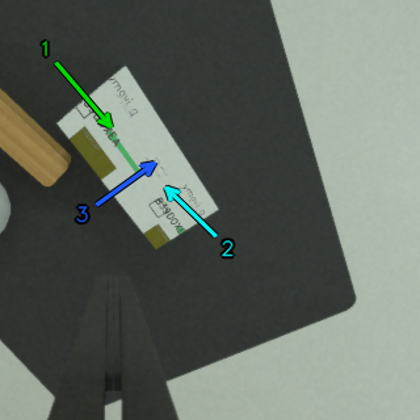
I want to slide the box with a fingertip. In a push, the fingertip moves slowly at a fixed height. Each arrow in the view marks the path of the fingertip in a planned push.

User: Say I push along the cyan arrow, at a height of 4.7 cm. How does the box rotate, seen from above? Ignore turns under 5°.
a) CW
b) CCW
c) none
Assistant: c
